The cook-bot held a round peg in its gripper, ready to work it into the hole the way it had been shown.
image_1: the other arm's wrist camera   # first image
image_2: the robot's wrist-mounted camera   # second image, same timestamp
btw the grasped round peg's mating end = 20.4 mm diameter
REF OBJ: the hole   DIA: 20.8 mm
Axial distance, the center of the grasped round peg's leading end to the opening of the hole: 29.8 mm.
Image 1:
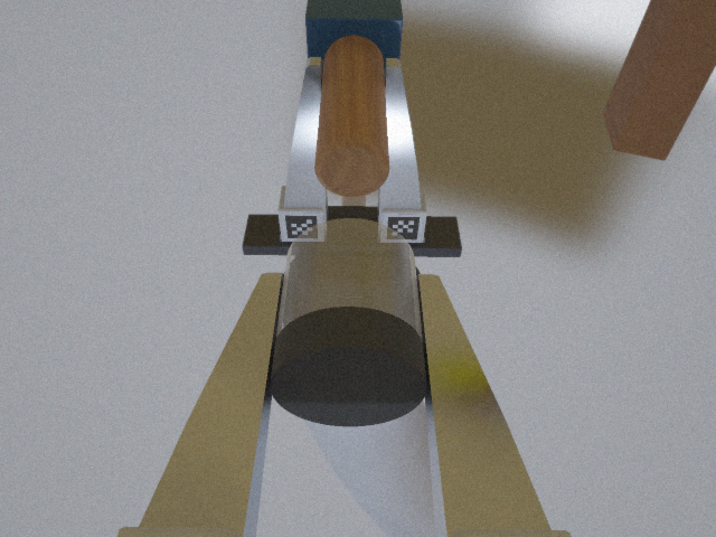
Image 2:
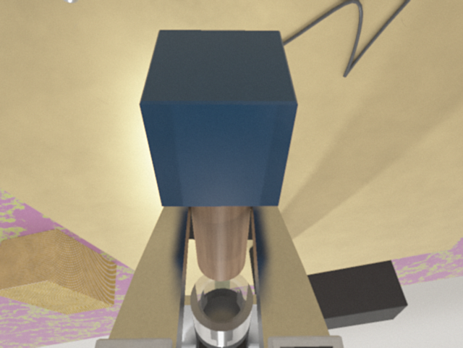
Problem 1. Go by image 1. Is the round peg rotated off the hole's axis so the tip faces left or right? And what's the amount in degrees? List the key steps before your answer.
Tip at [352, 172]
50 mm back along its center line: [353, 77]
If it were straight, that would be at [353, 80]
The difference has a component of 0.2 px left
At about 3.02 px/mm, that's 0.2 / 3.02 = 0.1 mm
Its back end leans asin(0.1 / 50) = 0° that way
Answer: 0°

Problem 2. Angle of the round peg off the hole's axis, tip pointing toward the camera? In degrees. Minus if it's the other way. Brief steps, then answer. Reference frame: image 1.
Tip at [352, 172]
50 mm back along its center line: [353, 77]
If it were straight, that would be at [353, 80]
The difference has a component of 3.0 px toward the camera
At about 2.83 px/mm, that's 3.0 / 2.83 = 1.1 mm
Its back end leans asin(1.1 / 50) = 1° that way, so its tip points away from the camera
Answer: -1

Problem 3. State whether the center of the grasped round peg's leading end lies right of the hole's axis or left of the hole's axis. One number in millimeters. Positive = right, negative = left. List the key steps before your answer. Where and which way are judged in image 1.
Tip at [352, 172], hole at [350, 265]
Gap along the axis ≈ 29.8 mm
Pushed straight in, it lands at [350, 252]
Its miss has a component of 0.4 px left
Scale that way ≈ 4.27 px/mm
Offset = 0.4 / 4.27 = 0.1 mm
Answer: -0.1

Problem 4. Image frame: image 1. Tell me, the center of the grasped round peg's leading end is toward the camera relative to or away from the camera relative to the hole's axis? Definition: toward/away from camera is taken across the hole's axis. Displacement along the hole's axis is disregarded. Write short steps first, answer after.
Image 1: tip at [352, 172], hole at [350, 265]
Image 2: tip at [221, 260], hole at [221, 298]
Let g be the gap along the axis, d the offset away from image 1's camera, and s the offset to the right in image 1
s ≈ -0.1 mm
In image 1 it looks 25.0 mm out along the axis: 0.73 g - 0.68 d = 25.0
In image 2 it looks 15.1 mm out along the axis: 0.36 g - 0.93 d + 0.01 s = 15.1
Solving: g = 29.9 mm, d = -4.7 mm
Answer: toward

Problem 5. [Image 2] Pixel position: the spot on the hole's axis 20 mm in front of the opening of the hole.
[221, 280]

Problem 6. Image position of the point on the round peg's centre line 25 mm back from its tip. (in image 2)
[221, 227]

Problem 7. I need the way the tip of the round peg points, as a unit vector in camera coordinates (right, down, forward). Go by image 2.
[-0.02, 0.67, 0.74]

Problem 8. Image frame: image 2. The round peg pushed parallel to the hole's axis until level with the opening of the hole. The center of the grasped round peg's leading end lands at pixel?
[221, 288]

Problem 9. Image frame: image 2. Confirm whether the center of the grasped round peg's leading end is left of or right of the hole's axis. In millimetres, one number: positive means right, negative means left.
0.1
